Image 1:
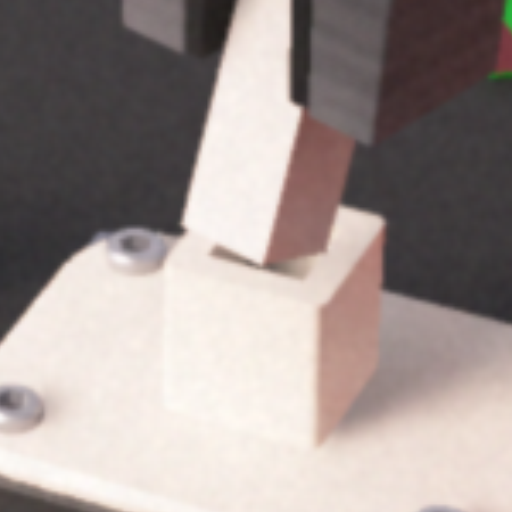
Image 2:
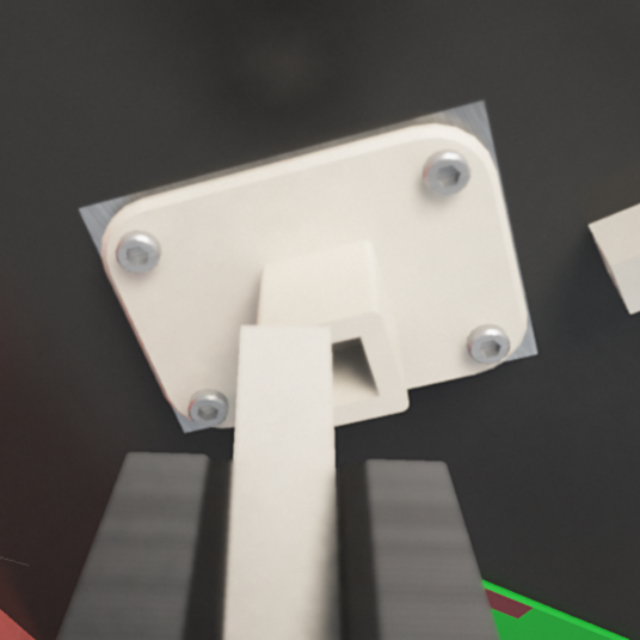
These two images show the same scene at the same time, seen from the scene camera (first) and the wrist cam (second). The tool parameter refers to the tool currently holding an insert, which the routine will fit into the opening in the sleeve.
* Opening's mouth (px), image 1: (275, 241)
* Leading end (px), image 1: (254, 239)
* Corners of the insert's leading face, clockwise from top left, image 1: (182, 225), (247, 214), (326, 253), (262, 264)
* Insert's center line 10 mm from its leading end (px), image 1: (284, 120)
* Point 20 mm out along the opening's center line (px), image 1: (281, 32)
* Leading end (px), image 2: (285, 350)
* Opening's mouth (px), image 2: (332, 375)
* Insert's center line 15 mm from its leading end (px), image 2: (283, 506)
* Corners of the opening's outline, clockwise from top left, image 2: (284, 354), (360, 336), (380, 396), (306, 412)
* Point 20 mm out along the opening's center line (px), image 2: (338, 527)
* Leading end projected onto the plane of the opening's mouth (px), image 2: (286, 307)
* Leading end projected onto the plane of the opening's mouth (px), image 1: (252, 312)

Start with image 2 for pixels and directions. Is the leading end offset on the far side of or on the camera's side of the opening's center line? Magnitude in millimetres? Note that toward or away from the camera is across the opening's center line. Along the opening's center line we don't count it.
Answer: 9 mm to the camera's side

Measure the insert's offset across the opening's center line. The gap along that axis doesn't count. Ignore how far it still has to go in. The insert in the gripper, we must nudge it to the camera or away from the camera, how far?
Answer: Away from the camera, 9 mm.

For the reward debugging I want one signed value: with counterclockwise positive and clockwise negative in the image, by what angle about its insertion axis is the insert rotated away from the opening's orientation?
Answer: -18°

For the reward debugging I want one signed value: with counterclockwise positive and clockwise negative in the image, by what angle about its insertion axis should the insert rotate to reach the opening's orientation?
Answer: 18°

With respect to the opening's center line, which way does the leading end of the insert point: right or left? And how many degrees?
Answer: 0°

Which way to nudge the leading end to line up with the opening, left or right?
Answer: Right

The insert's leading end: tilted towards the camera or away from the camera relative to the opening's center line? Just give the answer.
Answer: Towards
